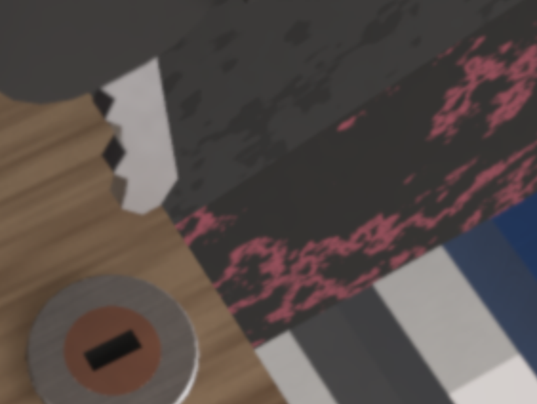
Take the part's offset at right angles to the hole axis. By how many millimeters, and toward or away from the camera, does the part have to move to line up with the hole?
2 mm toward the camera.

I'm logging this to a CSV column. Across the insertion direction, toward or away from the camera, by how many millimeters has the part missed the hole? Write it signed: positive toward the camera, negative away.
-2

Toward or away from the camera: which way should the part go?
Toward the camera

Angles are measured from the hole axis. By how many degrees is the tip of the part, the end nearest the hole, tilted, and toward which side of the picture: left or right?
9.9° to the right

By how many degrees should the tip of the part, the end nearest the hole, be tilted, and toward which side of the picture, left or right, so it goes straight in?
9.9° to the left

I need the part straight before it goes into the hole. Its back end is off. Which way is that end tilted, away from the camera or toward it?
Away from the camera.

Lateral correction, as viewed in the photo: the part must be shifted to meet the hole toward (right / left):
Left
